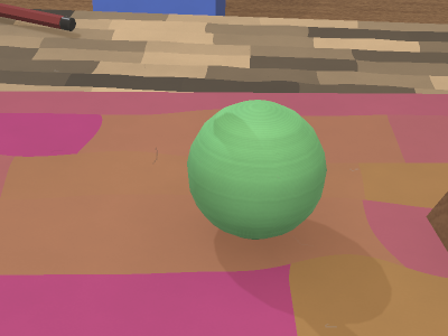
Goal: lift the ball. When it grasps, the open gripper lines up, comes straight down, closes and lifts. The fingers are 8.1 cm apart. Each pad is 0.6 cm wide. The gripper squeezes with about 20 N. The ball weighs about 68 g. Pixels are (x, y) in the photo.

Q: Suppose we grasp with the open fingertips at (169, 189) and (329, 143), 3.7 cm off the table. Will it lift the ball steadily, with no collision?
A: Yes.
